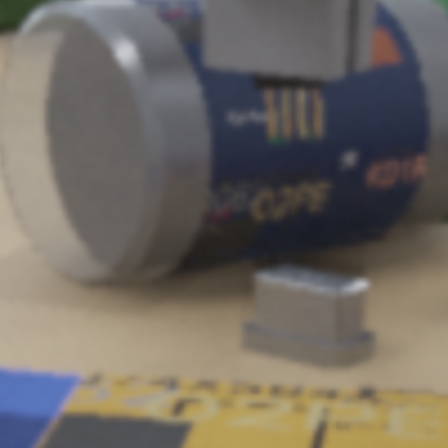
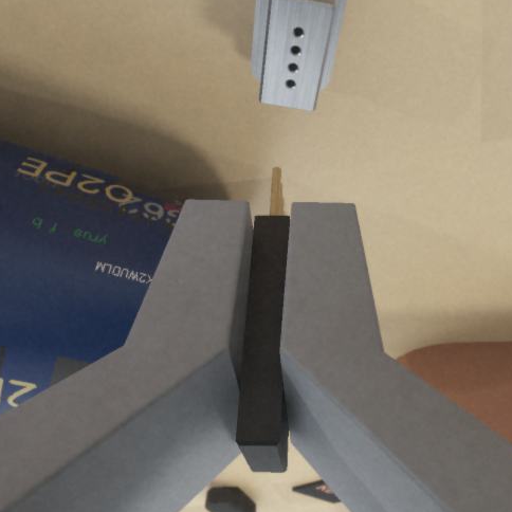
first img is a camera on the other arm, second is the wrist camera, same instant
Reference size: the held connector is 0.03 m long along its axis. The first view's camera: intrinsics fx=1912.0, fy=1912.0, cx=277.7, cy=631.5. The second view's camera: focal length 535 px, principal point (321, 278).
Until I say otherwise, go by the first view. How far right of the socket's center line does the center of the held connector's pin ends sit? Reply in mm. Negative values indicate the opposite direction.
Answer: -3

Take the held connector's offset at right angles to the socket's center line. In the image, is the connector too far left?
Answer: Yes

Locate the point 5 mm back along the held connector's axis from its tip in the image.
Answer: (293, 103)

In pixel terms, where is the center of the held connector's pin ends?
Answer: (295, 137)

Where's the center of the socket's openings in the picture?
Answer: (310, 278)

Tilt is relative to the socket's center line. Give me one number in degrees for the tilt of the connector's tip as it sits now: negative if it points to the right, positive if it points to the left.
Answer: -5.9°

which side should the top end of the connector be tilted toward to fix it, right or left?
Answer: right

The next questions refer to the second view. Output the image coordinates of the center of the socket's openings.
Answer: (294, 59)

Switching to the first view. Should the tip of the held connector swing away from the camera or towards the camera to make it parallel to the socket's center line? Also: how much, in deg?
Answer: Away, 1.3°

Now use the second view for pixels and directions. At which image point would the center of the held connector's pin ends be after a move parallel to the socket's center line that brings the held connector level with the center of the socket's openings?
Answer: (289, 85)

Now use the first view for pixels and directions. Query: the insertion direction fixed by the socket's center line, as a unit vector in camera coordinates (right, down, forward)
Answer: [-0.04, 0.91, 0.41]

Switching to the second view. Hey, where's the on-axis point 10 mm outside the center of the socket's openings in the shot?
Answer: (289, 104)

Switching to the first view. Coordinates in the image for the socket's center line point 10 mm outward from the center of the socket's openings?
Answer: (313, 214)

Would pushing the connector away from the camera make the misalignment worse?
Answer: Yes

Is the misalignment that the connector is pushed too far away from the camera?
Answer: Yes

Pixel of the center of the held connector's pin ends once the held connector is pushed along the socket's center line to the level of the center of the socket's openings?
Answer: (289, 273)

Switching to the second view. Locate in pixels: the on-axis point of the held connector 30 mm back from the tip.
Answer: (264, 457)

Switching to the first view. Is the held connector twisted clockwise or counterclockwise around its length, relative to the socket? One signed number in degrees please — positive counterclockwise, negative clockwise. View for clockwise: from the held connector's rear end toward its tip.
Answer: 10.0

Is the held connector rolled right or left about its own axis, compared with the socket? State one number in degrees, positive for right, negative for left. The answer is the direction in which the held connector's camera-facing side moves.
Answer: 10.0

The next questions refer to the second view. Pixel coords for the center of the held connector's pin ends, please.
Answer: (279, 192)

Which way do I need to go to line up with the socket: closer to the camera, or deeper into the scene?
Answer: Closer to the camera.

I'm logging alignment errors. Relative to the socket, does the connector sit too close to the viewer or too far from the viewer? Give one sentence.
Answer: It sits too far from the viewer.
